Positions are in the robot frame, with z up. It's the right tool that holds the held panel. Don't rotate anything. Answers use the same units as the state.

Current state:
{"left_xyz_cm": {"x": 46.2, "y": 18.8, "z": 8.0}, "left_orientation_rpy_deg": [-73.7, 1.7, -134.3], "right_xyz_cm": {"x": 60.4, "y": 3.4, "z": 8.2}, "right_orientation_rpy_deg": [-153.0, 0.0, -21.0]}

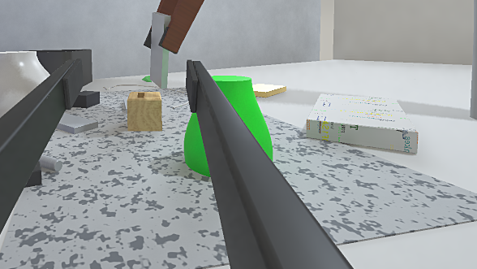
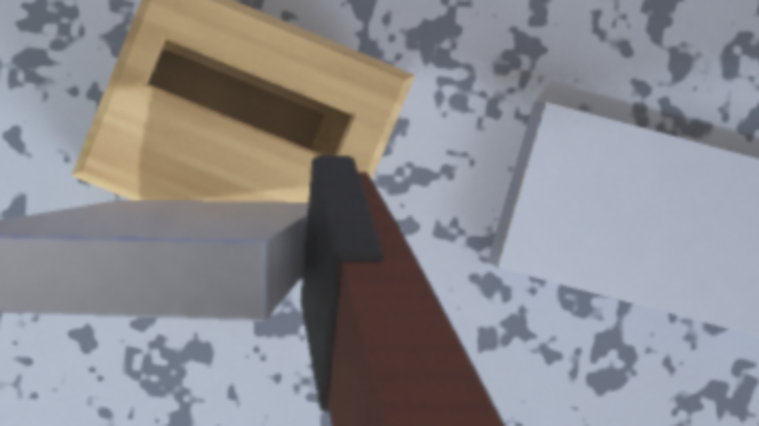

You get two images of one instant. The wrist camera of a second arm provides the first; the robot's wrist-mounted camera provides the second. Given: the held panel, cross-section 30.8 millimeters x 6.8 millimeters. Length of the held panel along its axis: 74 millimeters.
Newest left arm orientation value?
[-73.7, 1.7, -134.3]
